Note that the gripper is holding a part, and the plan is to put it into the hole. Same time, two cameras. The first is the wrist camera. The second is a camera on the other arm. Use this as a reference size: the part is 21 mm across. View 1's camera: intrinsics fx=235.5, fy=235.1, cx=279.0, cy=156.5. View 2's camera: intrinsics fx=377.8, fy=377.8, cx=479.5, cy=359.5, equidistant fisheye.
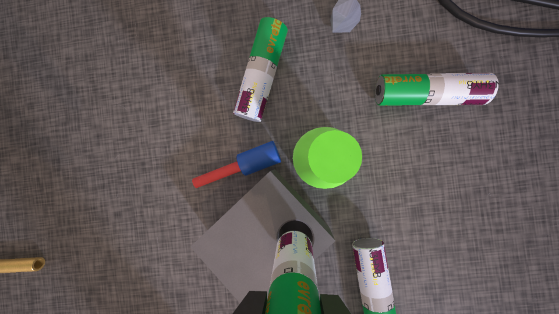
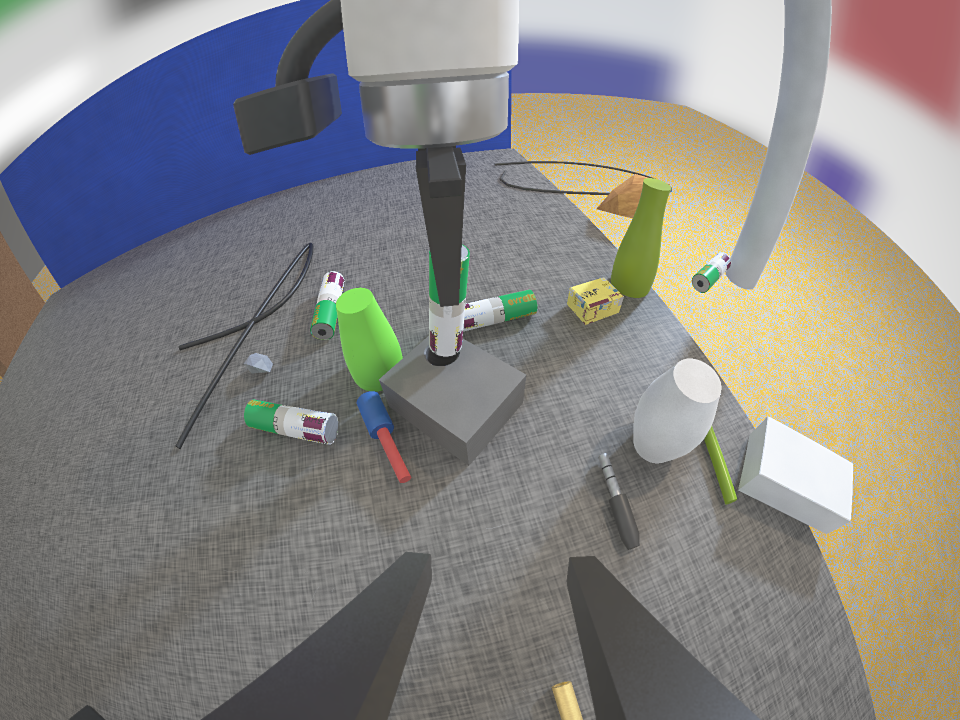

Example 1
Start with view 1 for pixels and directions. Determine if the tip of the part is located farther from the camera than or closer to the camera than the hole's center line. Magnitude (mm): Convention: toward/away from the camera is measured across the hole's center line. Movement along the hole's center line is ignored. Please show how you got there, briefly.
View 1: tip at [294, 247], hole at [295, 238]
View 2: tip at [445, 344], hole at [441, 352]
Let g be the gap along the axis, d the offset away from view 1's camera, and s the offset to the right in view 1
s ≈ -0.3 mm
In view 1 it looks 5.2 mm out along the axis: 0.31 g + 0.95 d = 5.2
In view 2 it looks 4.5 mm out along the axis: 0.66 g - 0.05 d + 0.75 s = 4.5
Solving: g = 7.4 mm, d = 3.1 mm
=> Farther, 3.1 mm
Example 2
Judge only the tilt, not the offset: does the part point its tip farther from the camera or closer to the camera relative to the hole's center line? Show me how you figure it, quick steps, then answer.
If it were straight, the part would be seen about 20° from end-on
It's seen about 27° from end-on
Its rear end leans 27 - 20 = 7° farther from the camera, so its tip points closer to the camera
=> Closer
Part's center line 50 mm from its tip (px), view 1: [293, 310]
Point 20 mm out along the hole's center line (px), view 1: [294, 250]
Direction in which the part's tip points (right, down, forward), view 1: [0.07, -0.10, 0.99]
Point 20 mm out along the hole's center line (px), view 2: [438, 331]
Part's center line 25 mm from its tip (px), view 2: [446, 315]
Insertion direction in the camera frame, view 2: [0.02, 0.64, 0.77]
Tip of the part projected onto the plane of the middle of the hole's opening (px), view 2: [446, 352]
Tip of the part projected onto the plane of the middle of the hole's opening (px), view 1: [294, 243]
